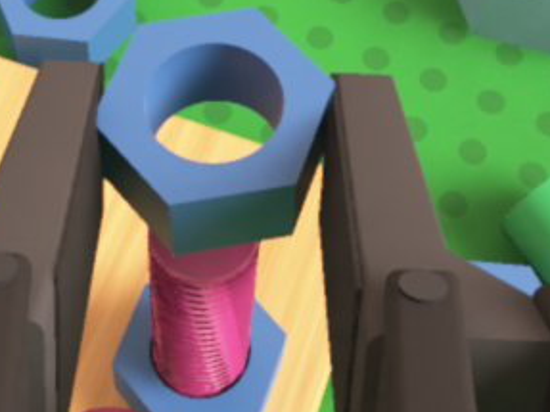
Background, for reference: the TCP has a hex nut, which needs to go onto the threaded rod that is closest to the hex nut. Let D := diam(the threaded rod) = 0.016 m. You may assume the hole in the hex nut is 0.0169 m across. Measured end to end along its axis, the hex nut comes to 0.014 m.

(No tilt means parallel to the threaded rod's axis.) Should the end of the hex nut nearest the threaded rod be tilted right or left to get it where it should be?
left

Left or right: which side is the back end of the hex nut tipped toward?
Left

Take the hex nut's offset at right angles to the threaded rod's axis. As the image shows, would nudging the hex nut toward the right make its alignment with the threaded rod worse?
Yes

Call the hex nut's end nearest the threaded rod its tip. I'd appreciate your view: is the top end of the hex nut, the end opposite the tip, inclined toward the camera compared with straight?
No

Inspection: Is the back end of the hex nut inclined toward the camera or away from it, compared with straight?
The back end is inclined 2° away from the camera.

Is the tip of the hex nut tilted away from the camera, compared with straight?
No

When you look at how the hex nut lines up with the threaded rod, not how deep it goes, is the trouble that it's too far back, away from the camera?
Yes

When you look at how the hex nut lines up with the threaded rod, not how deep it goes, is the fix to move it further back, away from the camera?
No
